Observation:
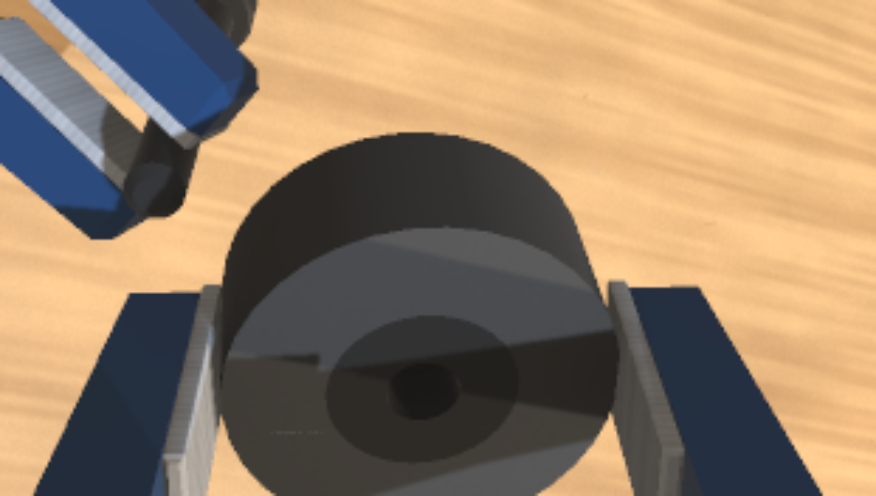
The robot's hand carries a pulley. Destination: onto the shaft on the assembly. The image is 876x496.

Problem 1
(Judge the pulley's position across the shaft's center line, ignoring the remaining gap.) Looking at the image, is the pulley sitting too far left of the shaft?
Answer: No
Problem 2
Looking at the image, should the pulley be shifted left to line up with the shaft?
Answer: Yes
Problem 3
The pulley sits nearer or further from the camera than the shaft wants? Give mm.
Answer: Further, 3.1 mm.
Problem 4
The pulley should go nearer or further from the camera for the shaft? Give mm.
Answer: Nearer, 3.1 mm.
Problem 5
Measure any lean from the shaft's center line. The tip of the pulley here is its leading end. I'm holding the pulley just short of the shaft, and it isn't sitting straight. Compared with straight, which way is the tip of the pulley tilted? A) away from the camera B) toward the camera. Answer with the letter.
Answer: B
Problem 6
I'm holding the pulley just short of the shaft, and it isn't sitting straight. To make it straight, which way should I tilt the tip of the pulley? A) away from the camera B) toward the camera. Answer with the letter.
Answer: A
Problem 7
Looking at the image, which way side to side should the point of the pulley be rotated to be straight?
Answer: Right
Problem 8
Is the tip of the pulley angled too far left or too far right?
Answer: Too far left
